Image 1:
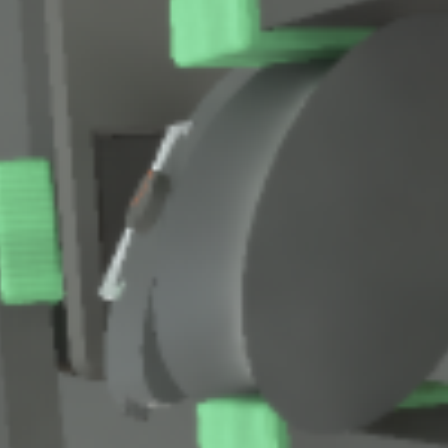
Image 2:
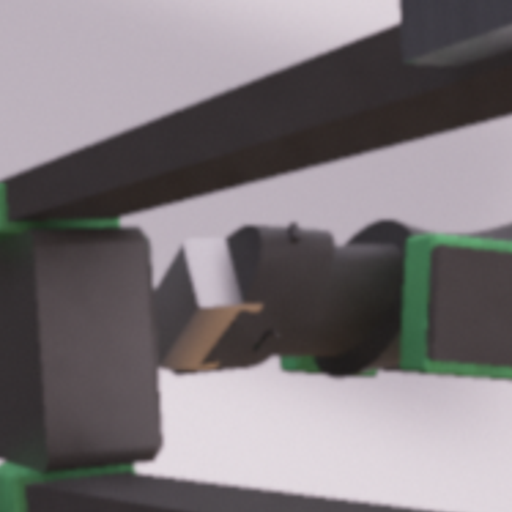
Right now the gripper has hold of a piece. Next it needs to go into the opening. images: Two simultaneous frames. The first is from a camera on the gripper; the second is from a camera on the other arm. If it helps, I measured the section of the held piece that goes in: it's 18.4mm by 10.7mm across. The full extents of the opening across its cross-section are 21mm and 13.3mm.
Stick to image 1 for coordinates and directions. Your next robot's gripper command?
Twist the piece 28 degrees counterclockwise, as seen from its tail end. Then slide it straight in.
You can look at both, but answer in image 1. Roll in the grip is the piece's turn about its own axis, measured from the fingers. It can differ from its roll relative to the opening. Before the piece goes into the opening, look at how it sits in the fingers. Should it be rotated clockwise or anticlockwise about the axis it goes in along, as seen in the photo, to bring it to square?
It should be rotated anticlockwise.
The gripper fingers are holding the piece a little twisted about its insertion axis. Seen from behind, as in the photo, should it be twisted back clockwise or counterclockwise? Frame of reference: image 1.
Counterclockwise
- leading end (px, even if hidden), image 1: (179, 232)
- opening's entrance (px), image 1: (169, 233)
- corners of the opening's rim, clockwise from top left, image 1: (99, 135), (223, 129), (237, 328), (113, 338)
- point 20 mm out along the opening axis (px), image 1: (221, 229)
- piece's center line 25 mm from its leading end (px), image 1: (258, 228)
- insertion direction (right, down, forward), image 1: [-0.30, 0.00, 0.95]
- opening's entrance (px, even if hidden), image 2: (119, 315)
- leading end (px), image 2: (170, 306)
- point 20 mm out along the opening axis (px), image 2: (249, 308)
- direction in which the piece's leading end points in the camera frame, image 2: [-0.96, 0.03, -0.27]
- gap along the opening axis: 7.7 mm
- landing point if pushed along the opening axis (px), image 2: (118, 309)
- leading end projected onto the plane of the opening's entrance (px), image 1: (161, 233)
